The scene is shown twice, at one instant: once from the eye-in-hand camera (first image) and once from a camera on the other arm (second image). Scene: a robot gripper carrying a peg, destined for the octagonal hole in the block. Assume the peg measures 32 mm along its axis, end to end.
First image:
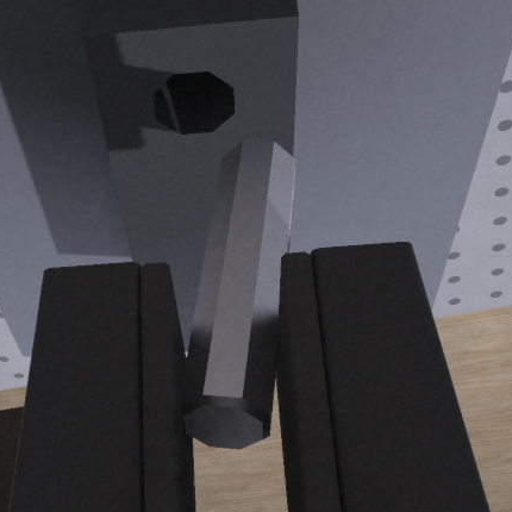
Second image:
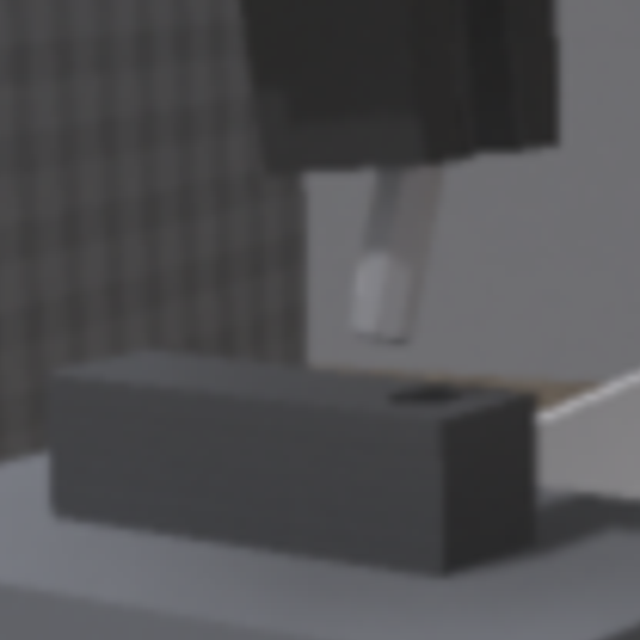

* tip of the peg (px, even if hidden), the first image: x=259, y=166
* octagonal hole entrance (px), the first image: x=194, y=104
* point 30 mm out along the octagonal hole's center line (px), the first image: x=206, y=345
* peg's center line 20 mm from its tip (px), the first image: x=238, y=314
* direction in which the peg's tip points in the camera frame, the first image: [0.15, -0.79, 0.59]
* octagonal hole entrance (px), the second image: x=422, y=397
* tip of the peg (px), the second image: x=379, y=338
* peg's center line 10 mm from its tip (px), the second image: x=395, y=253
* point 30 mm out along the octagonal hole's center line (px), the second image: x=421, y=142
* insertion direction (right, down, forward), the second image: [0.01, 0.95, 0.32]
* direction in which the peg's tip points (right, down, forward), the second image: [-0.18, 0.95, 0.25]
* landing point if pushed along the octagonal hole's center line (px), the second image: x=380, y=404
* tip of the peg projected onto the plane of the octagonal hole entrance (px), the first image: x=253, y=111
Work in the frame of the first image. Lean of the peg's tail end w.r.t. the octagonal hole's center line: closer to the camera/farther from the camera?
closer
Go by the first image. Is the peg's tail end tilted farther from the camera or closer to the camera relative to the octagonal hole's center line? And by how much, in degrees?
7° closer
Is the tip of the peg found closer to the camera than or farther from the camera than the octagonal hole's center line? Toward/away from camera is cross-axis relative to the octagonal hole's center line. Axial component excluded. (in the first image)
farther
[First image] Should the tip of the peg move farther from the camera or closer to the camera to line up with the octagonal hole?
closer
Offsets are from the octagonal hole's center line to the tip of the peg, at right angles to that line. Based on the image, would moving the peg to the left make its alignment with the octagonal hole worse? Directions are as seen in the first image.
No
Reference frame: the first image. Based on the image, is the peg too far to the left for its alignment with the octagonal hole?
No
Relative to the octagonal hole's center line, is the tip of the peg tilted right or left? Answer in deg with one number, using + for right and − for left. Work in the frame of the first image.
9
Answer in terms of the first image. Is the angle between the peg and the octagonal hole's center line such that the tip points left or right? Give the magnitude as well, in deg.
9° right
